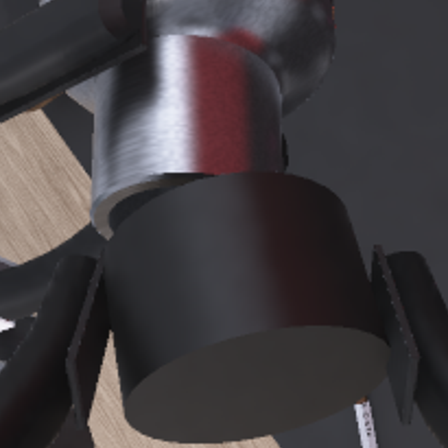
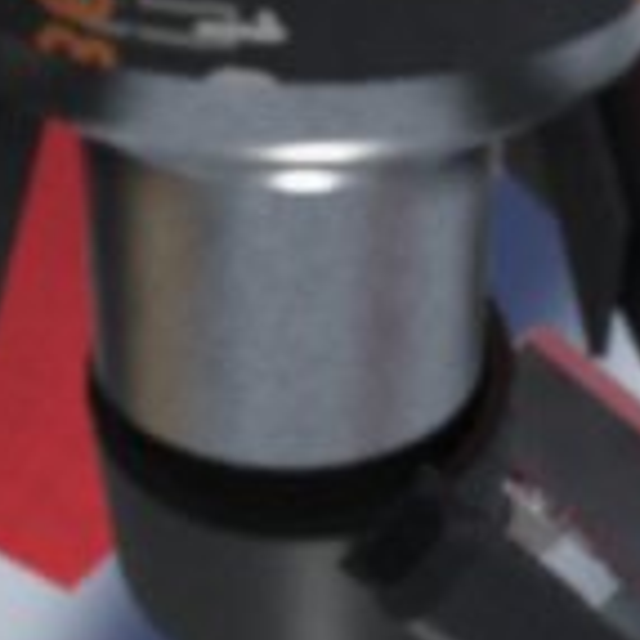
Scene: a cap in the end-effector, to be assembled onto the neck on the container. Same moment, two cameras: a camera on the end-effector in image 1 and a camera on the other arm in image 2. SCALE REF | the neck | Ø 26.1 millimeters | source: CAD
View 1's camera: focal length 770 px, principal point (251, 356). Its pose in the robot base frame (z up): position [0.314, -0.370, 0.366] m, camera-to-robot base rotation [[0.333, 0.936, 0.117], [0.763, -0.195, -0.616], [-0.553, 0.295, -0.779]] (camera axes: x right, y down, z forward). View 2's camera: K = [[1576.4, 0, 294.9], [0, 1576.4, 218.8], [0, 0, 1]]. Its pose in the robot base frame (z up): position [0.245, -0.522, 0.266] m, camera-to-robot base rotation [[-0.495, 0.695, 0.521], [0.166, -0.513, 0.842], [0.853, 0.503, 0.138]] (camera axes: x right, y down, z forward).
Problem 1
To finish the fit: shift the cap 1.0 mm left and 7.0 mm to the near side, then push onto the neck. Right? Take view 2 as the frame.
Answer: No. Swing the cap's rear end 2° left and 14° to the near side, pivoting on its leading end. Then make that move, and push it straight on.
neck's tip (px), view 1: (188, 224)
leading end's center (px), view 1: (228, 252)
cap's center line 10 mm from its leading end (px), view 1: (243, 320)
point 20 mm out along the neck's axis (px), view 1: (187, 367)
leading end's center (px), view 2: (300, 357)
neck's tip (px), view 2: (287, 345)
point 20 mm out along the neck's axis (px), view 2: (284, 564)
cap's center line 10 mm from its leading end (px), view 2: (303, 439)
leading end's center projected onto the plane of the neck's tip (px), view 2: (301, 288)
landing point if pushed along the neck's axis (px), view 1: (227, 208)
